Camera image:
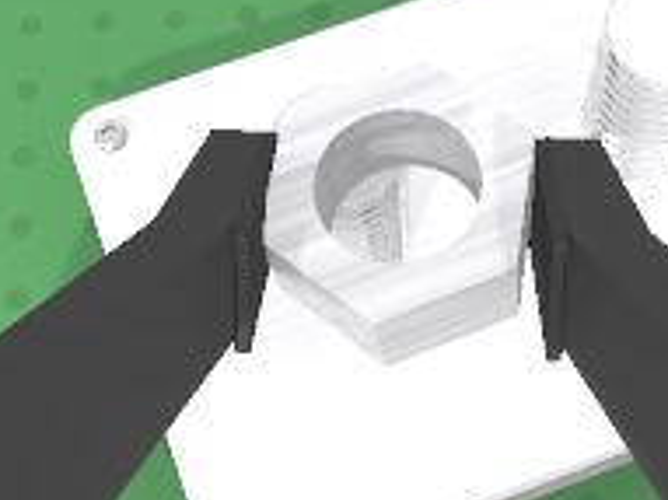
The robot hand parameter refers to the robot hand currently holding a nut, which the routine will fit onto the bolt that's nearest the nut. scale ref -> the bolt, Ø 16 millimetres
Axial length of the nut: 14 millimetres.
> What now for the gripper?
Tilt the nut's top 4.9° right, pivoting on its leading end. Move the nut 7.5 mm left and 12.0 mm away from the camera. Then slide it straight on.
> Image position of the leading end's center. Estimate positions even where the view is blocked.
(408, 237)
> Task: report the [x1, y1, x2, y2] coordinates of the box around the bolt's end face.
[271, 86, 401, 203]
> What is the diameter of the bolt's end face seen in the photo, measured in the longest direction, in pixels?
130
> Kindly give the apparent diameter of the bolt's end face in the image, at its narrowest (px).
117
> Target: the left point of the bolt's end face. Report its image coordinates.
(271, 146)
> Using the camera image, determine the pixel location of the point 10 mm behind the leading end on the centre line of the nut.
(400, 199)
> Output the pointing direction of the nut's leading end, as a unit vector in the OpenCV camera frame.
[0.10, 0.42, 0.90]
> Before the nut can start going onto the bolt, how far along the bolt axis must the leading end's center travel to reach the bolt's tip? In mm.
1.3 mm
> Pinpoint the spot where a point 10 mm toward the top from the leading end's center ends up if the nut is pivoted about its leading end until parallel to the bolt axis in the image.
(408, 199)
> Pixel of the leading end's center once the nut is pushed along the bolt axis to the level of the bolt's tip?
(407, 241)
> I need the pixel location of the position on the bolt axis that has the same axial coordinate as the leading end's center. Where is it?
(335, 139)
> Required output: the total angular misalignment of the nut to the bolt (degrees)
4.9
